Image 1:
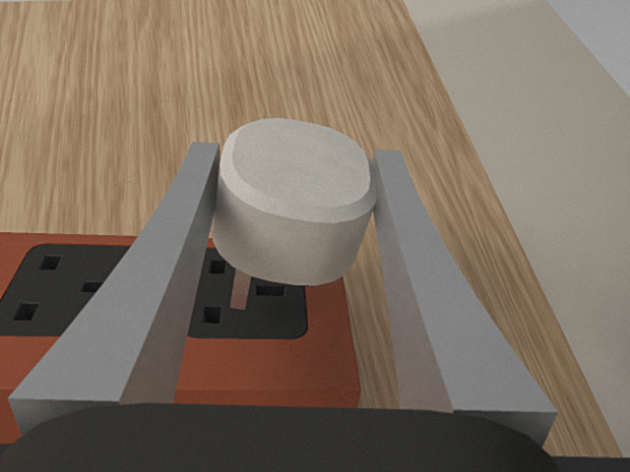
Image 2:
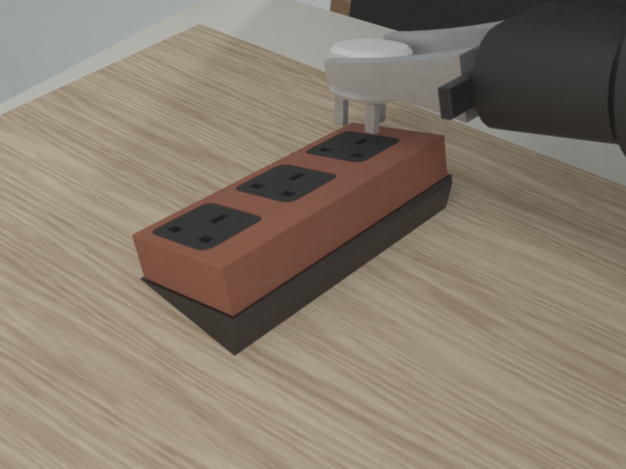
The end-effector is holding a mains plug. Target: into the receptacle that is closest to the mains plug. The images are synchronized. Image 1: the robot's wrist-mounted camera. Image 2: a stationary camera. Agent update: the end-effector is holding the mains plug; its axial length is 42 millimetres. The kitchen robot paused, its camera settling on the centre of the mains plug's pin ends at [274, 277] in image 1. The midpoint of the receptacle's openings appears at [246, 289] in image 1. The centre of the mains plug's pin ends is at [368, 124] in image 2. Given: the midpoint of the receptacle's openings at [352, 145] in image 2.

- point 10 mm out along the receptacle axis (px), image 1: [247, 264]
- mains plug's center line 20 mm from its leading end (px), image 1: [286, 226]
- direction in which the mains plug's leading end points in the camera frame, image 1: [-0.21, 0.74, 0.64]
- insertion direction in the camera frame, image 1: [-0.08, 0.81, 0.58]
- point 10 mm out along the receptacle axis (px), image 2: [350, 128]
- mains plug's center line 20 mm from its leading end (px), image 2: [369, 88]
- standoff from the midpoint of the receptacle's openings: 9.7 mm
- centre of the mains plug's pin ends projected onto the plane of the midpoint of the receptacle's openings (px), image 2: [370, 141]
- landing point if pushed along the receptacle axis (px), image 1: [273, 302]
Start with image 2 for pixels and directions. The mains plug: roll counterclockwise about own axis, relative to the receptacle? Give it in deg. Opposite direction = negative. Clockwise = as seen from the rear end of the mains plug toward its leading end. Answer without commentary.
-3
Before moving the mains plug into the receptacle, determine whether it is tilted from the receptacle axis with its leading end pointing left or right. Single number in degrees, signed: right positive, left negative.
-9
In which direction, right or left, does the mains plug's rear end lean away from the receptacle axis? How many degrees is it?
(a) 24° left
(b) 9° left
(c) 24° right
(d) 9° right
d
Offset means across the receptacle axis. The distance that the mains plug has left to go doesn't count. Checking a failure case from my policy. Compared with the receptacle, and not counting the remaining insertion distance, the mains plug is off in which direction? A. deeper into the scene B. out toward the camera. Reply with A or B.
A
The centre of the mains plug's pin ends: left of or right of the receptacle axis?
right
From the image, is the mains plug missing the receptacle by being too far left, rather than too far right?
No
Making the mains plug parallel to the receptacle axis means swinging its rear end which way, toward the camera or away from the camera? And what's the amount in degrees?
1° toward
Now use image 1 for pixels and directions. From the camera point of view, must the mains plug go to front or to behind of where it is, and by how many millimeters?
To behind, 5.6 mm
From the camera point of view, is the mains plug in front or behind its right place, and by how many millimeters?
In front, 5.6 mm
